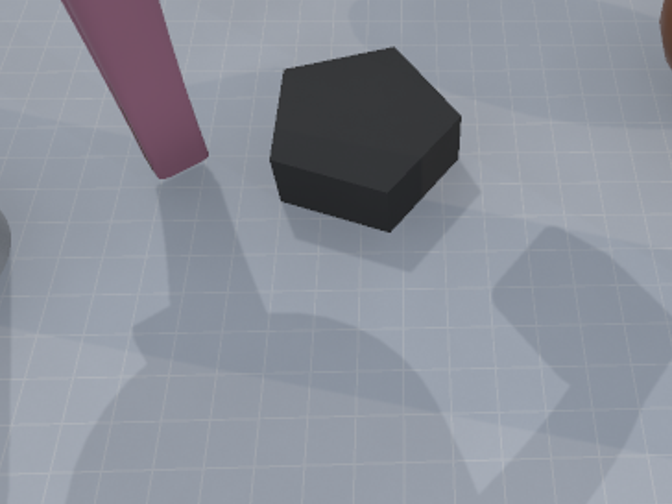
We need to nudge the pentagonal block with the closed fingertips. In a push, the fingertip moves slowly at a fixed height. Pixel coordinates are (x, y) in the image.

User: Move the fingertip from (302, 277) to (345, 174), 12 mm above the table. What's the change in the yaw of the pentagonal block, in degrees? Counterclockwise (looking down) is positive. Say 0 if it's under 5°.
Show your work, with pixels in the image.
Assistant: In the image, it goes mostly up.
The center of mass is at (362, 136).
The push's line passes through the center of mass.
Pushing up, through the center of mass, slides it with almost no turn.
Answer: 0
